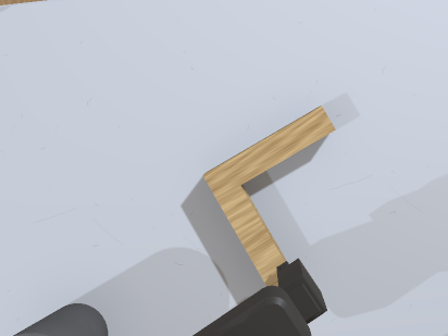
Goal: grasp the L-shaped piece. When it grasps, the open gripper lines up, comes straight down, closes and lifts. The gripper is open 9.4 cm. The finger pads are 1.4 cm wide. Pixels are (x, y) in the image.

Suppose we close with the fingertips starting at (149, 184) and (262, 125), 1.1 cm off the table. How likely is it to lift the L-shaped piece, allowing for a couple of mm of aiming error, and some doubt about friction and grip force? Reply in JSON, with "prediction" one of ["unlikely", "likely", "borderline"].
{"prediction": "unlikely"}
